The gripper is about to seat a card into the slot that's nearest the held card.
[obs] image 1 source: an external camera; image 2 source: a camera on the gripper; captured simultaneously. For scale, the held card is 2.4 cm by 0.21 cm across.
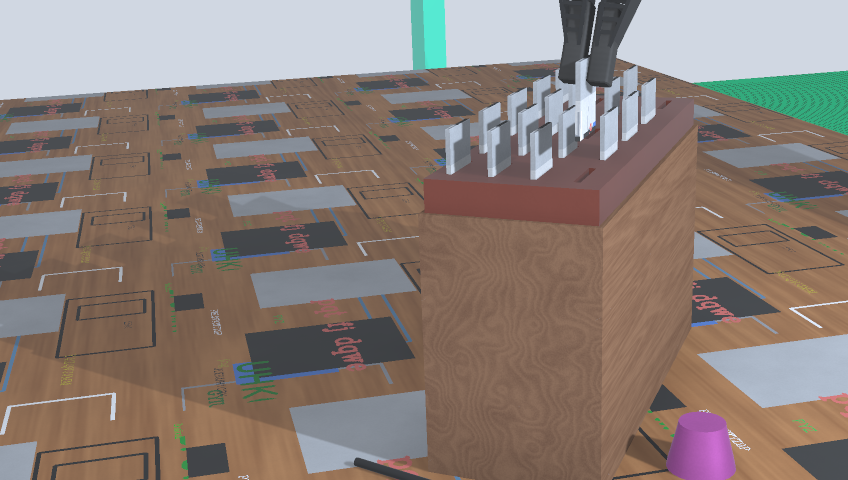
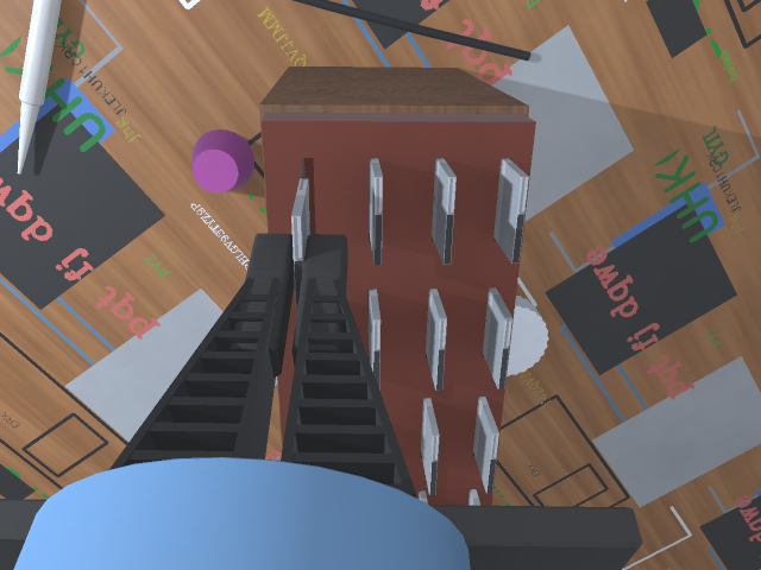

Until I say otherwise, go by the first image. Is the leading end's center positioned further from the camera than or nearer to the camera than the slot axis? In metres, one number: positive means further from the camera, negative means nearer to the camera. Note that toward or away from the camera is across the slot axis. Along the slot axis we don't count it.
0.0005
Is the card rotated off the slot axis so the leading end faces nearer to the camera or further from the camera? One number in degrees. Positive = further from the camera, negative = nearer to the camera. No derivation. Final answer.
0
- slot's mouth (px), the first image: (584, 175)
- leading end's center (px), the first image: (585, 135)
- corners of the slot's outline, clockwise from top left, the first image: (572, 182), (588, 167), (596, 168), (580, 182)
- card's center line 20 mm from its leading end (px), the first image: (585, 87)
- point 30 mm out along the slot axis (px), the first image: (585, 103)
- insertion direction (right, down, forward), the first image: [0.04, 0.96, 0.29]
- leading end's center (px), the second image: (306, 221)
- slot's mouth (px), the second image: (309, 201)
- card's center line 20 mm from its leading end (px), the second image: (301, 249)
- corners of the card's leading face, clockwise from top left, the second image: (300, 176), (308, 176), (311, 264), (303, 264)
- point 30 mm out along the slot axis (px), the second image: (303, 237)
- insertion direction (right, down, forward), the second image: [-0.06, -0.41, 0.91]
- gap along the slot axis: 0.0166 m
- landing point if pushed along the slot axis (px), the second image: (308, 203)
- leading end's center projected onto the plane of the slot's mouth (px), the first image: (585, 174)
